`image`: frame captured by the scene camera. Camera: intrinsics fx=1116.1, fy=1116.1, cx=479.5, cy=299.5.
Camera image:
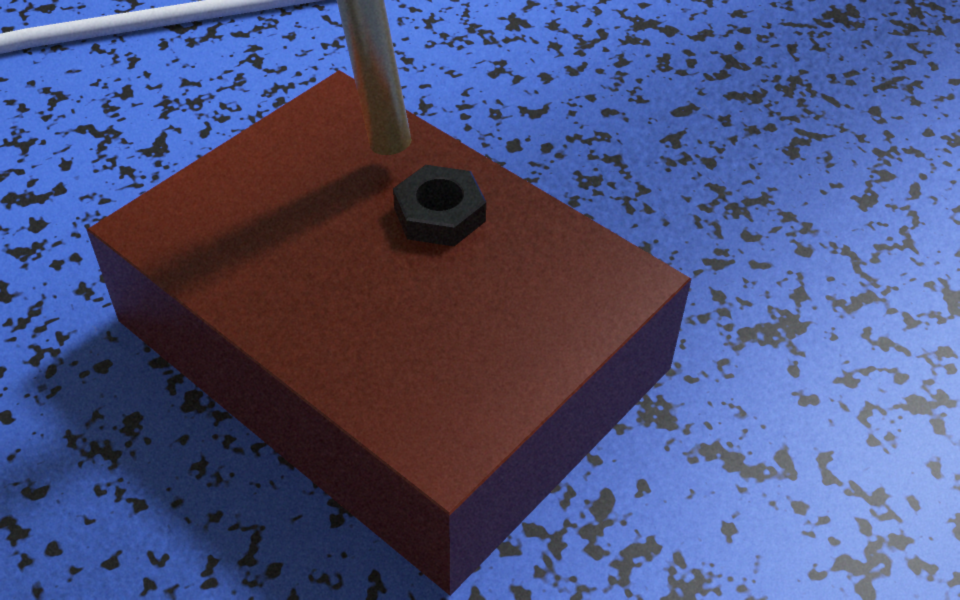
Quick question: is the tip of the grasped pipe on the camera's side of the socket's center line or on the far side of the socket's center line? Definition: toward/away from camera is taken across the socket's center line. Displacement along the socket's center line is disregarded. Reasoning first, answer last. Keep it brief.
Tip at [390, 142], socket at [439, 193]
Gap along the axis ≈ 0.8 mm
Pushed straight in, it lands at [390, 145]
Its miss has a component of 49.8 px away from the camera
Scale that way ≈ 3.56 px/mm
Offset = 49.8 / 3.56 = 14.0 mm
=> Far side
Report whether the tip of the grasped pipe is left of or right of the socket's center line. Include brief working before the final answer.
Tip at [390, 142], socket at [439, 193]
Gap along the axis ≈ 0.8 mm
Pushed straight in, it lands at [390, 145]
Its miss has a component of 46.8 px left
Scale that way ≈ 5.29 px/mm
Offset = 46.8 / 5.29 = 8.8 mm
=> Left
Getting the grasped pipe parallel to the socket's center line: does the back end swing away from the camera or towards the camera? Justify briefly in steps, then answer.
Tip at [390, 142]
20 mm back along its center line: [371, 52]
If it were straight, that would be at [385, 56]
The difference has a component of 5.8 px away from the camera
At about 3.37 px/mm, that's 5.8 / 3.37 = 1.7 mm
Its back end leans asin(1.7 / 20) = 5° that way, so its tip points towards the camera
=> Towards
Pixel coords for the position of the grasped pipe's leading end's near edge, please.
[390, 154]
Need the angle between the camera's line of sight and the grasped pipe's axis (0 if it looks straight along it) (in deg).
55°
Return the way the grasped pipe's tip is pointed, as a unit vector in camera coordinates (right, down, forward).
[0.12, 0.71, 0.69]
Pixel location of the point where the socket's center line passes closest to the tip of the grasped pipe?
[439, 190]
